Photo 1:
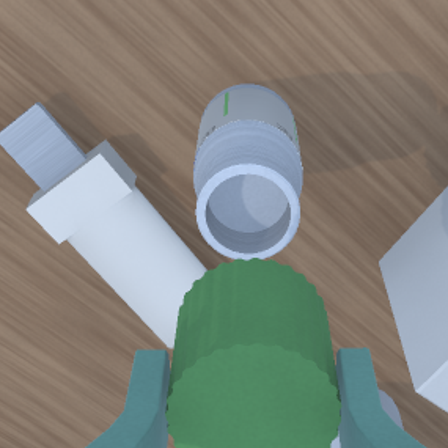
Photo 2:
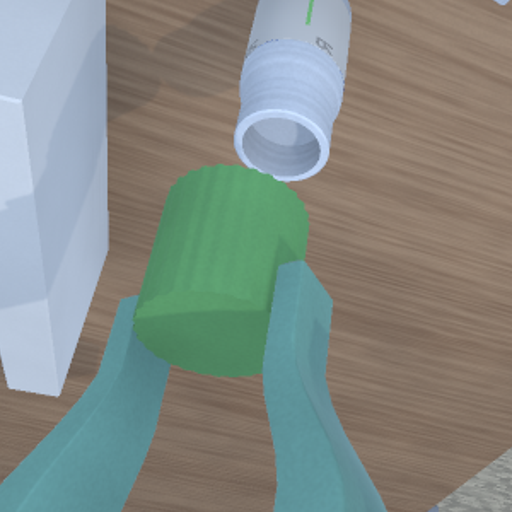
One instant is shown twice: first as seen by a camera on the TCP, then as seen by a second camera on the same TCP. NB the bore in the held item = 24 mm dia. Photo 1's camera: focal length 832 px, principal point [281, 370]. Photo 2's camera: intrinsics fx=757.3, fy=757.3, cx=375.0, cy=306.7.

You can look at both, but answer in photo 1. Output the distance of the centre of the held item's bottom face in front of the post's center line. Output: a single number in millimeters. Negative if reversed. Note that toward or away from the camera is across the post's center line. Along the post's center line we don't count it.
-10
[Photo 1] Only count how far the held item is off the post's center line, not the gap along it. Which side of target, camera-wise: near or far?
Far.
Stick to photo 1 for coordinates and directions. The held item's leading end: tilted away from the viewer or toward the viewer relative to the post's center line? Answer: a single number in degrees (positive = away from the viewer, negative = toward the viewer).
0
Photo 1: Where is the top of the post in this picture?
[248, 215]
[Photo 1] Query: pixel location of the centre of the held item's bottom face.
[252, 325]
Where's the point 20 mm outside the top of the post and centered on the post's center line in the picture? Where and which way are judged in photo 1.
[248, 258]
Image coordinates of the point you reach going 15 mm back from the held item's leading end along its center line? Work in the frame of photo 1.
[253, 369]
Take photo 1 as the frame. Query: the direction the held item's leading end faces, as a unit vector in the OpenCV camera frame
[-0.03, -0.56, 0.83]
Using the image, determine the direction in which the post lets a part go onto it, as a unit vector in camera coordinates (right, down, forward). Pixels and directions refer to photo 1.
[-0.03, -0.57, 0.82]
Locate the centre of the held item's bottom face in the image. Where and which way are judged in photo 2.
[238, 215]
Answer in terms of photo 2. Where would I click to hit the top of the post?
[281, 148]
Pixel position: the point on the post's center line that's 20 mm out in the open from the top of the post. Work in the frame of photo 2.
[270, 212]
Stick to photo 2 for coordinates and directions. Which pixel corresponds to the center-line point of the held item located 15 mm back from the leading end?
[226, 275]
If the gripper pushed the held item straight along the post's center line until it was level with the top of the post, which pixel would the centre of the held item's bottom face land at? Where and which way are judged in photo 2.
[258, 118]
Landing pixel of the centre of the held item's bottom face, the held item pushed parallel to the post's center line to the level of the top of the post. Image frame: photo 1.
[252, 255]
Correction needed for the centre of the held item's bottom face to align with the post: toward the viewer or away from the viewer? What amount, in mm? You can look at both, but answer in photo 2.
7 mm away
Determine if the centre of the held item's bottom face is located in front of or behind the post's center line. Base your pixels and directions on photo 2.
In front
